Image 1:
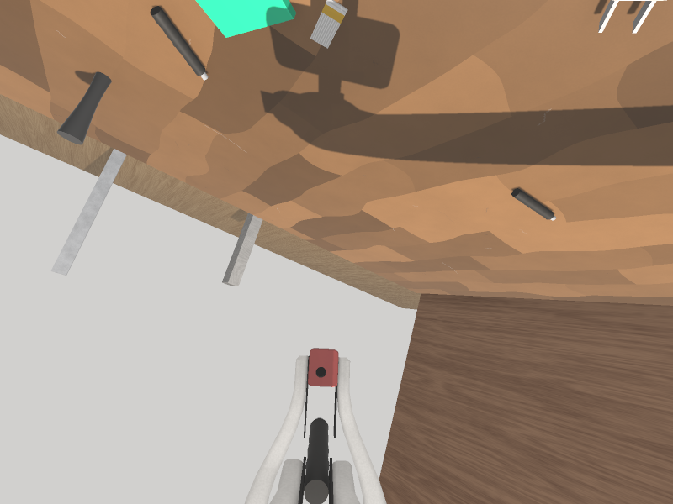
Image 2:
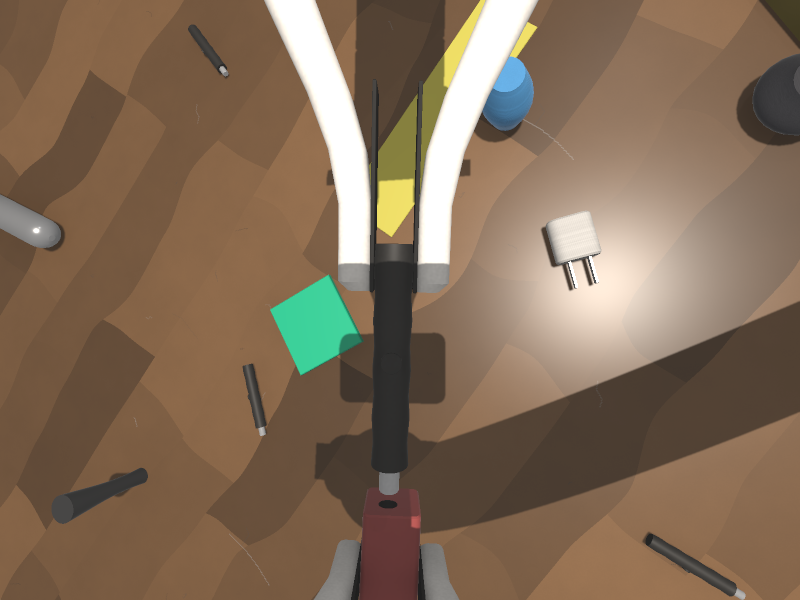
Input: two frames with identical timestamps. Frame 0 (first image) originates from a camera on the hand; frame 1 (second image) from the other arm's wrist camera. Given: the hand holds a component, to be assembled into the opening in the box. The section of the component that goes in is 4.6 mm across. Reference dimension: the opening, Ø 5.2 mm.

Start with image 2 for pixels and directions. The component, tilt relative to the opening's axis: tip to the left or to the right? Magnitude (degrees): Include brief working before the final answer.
Tip at (388, 489)
50 mm back along its center line: (393, 271)
If it were straight, that would be at (398, 271)
The difference has a component of 4.4 px to the left
At about 4.5 px/mm, that's 4.4 / 4.5 = 1.0 mm
Its back end leans asin(1.0 / 50) = 1° that way, so its tip points to the right
Answer: right, 1 deg
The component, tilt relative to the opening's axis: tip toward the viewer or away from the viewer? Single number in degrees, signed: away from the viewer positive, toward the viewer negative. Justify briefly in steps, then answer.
If it were straight, the component would be seen about 68° from end-on
It's seen about 58° from end-on
Its back end leans 68 - 58 = 10° toward the viewer, so its tip points away from the viewer
Answer: +10
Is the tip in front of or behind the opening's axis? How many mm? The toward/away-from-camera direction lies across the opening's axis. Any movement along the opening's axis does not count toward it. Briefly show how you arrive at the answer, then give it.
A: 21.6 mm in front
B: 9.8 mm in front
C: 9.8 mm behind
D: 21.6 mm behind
Tip at (388, 489), opening at (388, 504)
Gap along the axis ≈ 12.8 mm
Pushed straight in, it lands at (386, 546)
Its miss has a component of 41.9 px toward the viewer
Scale that way ≈ 1.94 px/mm
Offset = 41.9 / 1.94 = 21.6 mm
Answer: A
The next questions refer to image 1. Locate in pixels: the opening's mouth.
(321, 372)
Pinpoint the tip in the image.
(319, 422)
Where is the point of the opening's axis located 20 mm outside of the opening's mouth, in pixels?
(321, 375)
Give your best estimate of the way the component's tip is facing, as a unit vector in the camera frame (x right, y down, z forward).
[-0.03, 0.07, 1.00]
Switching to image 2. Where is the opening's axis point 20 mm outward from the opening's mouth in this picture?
(391, 431)
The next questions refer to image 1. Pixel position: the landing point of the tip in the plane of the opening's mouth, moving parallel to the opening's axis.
(319, 416)
